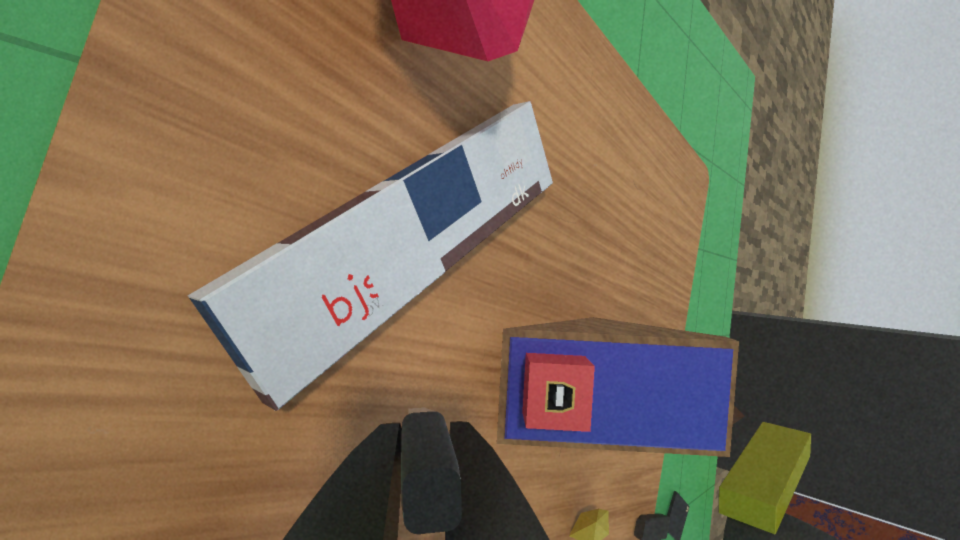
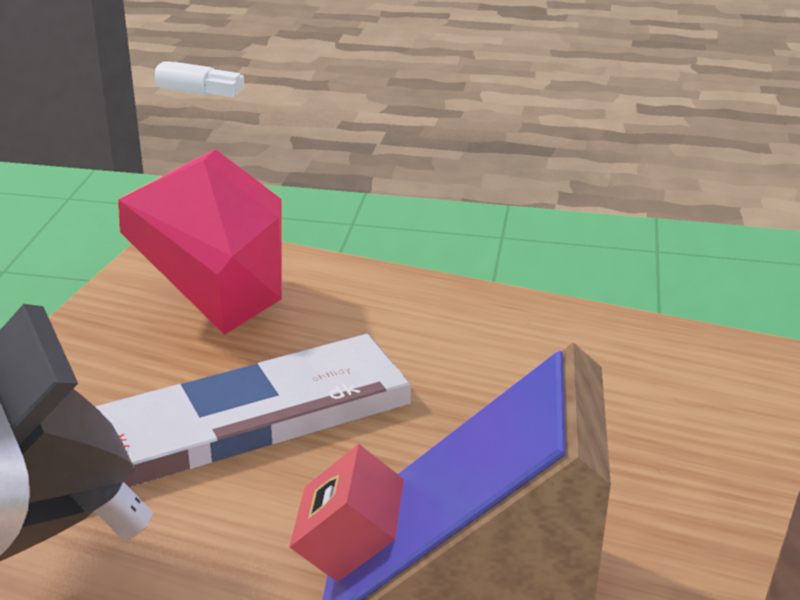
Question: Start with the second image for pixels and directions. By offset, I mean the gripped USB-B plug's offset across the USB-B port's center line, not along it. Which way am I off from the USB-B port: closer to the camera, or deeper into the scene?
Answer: Deeper into the scene.
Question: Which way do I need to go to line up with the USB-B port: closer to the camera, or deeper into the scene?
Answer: Closer to the camera.
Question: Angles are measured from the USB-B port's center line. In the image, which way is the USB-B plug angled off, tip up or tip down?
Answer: Tip down
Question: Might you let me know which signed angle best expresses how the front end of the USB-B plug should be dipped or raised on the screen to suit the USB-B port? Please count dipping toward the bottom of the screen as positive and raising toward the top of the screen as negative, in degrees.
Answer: -10°
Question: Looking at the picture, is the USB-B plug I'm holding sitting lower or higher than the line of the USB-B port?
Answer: lower
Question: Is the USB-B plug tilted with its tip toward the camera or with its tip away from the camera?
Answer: It's tilted 2° with its tip away from the camera.
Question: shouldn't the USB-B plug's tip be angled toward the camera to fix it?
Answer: yes
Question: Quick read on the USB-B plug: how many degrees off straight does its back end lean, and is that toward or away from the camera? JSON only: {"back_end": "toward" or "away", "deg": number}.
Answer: {"back_end": "toward", "deg": 2}
